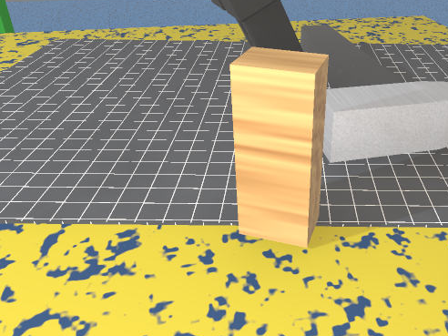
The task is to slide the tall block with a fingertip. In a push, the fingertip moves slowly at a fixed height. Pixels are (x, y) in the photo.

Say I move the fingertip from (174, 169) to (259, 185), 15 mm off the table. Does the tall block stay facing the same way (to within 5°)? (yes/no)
no
